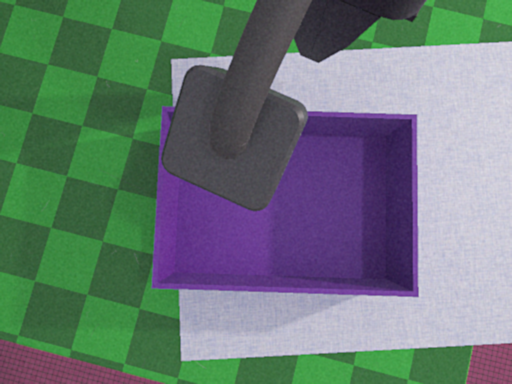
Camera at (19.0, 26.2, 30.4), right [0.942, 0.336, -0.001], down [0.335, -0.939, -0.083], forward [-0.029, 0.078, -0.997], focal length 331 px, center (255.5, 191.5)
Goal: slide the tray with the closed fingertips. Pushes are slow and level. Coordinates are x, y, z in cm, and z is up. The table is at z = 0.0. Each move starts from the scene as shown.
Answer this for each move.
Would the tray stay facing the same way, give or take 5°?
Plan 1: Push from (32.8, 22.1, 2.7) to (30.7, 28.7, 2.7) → No.
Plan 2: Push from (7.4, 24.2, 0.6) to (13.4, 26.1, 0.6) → Yes.
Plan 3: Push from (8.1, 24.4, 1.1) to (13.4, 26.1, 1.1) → Yes.
